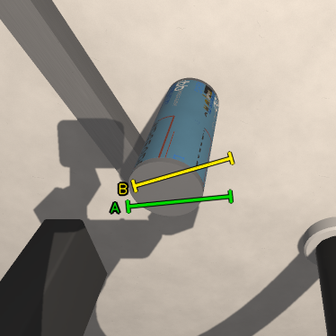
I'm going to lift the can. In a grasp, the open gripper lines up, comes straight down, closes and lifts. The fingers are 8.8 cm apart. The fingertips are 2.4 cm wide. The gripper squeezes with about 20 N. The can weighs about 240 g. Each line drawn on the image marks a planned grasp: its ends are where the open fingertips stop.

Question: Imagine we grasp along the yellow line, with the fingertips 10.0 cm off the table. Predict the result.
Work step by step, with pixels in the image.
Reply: Open fingertips: [134, 186] and [230, 158]
Way in: clear.
The fingers overlap it by 3.4 cm from their tips.
Width at the pads: 5.2 cm
Once gripped, the pads press on it head-on.
Weight: about 240 g
Center of mass: [181, 138], 1.2 cm horizontally from the middle of where it's gripped
The pads can hold that.
Answer: It's held firmly, and lifts cleanly.
